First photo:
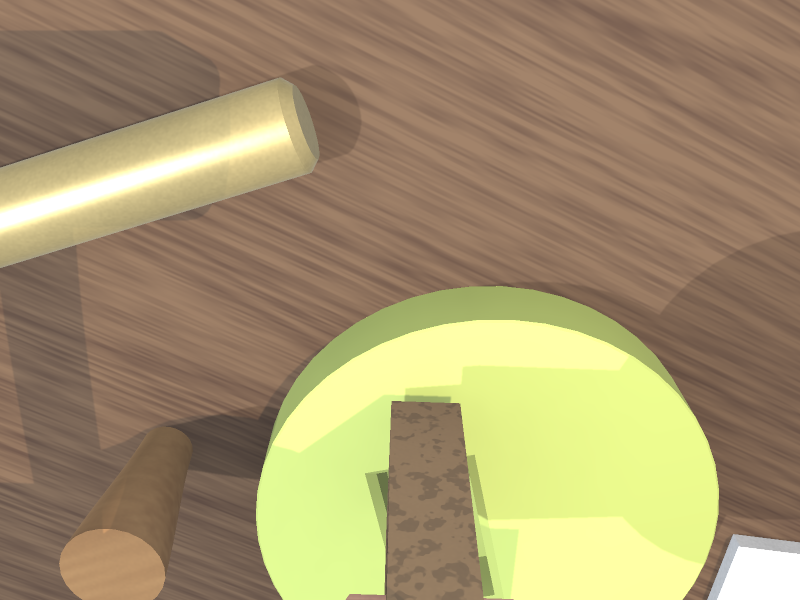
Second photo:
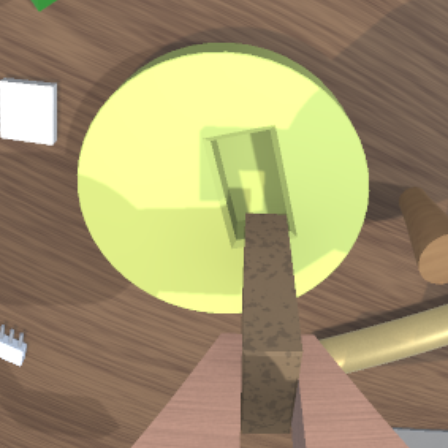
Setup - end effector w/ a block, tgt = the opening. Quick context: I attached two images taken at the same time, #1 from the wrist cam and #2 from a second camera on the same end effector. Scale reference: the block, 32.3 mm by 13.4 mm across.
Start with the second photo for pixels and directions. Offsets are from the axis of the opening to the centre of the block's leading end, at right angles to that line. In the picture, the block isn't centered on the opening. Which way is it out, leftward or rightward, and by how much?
Rightward, 3.3 mm

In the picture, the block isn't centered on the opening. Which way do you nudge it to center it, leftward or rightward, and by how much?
Leftward, 3.3 mm

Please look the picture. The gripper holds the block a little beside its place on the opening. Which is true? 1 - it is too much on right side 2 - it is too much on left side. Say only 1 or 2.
1

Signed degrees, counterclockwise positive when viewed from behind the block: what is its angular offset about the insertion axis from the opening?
-14

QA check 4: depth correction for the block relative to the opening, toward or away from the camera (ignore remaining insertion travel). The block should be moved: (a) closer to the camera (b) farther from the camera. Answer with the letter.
a

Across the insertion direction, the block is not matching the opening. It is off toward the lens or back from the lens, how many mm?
Back from the lens, 22.3 mm.
